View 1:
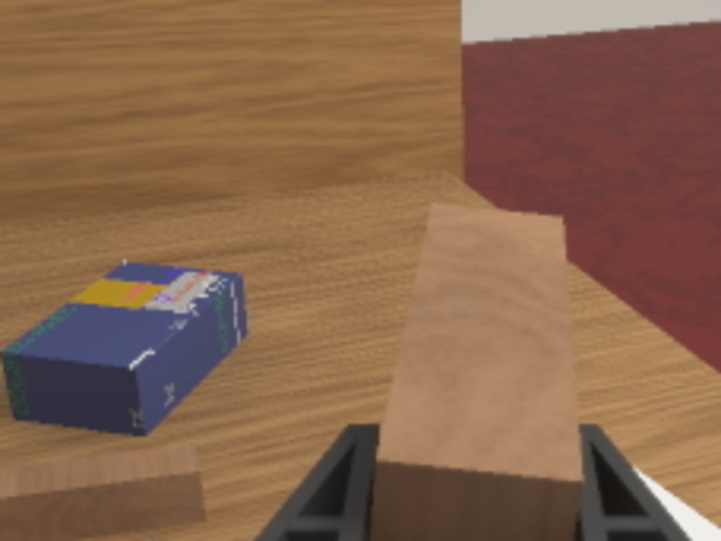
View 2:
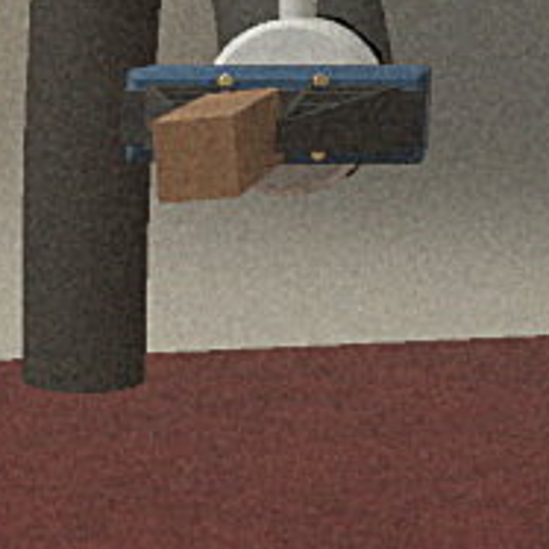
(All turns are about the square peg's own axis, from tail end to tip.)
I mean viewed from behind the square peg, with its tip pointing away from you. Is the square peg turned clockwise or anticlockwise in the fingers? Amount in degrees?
Clockwise, 5.7°
